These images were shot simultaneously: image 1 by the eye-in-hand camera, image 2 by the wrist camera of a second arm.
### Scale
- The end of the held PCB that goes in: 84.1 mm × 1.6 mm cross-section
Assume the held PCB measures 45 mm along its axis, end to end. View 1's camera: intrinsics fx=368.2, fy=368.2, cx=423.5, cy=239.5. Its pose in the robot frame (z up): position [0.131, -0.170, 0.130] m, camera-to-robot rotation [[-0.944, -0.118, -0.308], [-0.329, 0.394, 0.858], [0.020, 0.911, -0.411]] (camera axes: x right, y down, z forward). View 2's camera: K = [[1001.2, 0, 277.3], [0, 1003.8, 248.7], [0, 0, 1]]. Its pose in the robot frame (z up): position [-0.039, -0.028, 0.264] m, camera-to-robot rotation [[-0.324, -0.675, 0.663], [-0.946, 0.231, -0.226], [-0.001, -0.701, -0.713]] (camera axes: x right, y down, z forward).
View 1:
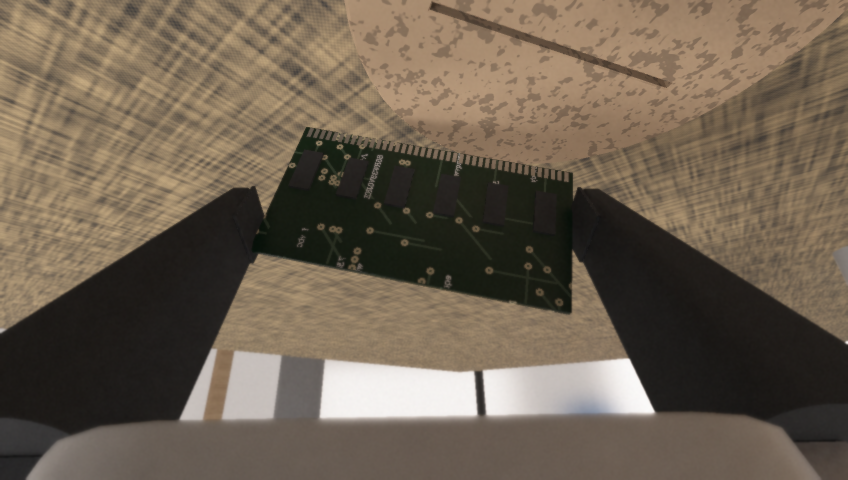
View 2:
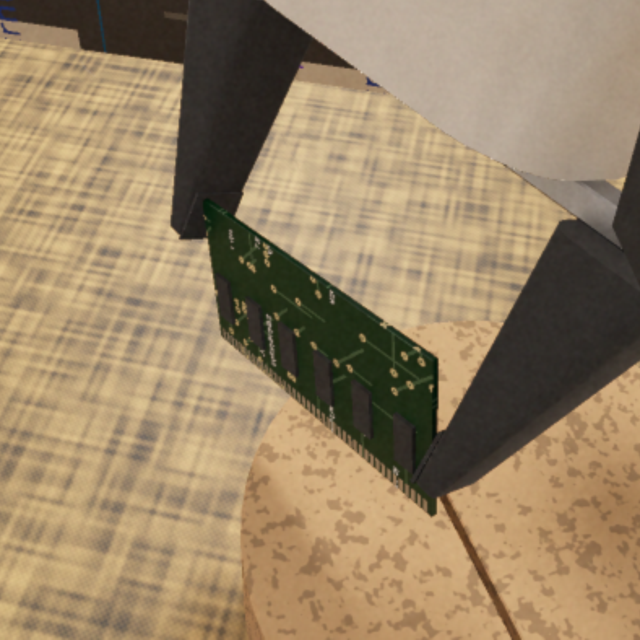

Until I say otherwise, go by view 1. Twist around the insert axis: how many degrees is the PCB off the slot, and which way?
18°, counterclockwise

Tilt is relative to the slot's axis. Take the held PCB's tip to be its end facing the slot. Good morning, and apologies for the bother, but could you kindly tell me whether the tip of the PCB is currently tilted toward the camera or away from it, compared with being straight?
Away

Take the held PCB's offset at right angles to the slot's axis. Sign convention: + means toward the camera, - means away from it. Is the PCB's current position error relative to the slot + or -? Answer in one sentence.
The error is -.

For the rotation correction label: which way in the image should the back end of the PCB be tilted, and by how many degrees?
Right, 11°

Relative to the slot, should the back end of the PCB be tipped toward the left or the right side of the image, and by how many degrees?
Toward the right side, 11 degrees
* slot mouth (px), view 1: (564, 51)
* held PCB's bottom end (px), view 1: (436, 150)
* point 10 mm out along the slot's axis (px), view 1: (571, 76)
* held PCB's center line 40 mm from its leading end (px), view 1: (409, 265)
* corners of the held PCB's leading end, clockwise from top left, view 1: (312, 127), (566, 171), (564, 174), (313, 130)
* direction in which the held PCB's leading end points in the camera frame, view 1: [0.19, -0.87, 0.46]
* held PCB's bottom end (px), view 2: (316, 415)
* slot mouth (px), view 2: (463, 534)
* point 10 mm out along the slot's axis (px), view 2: (468, 513)
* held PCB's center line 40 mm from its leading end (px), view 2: (306, 284)
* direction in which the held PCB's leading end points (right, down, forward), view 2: [0.08, 0.83, 0.55]
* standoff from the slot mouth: 0.0225 m
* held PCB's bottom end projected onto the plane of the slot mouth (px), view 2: (314, 465)
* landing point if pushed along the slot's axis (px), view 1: (434, 96)

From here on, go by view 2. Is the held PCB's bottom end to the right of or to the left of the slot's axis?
left

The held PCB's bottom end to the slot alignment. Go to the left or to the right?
right

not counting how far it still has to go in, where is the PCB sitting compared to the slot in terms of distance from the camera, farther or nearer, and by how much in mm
farther, 12.1 mm
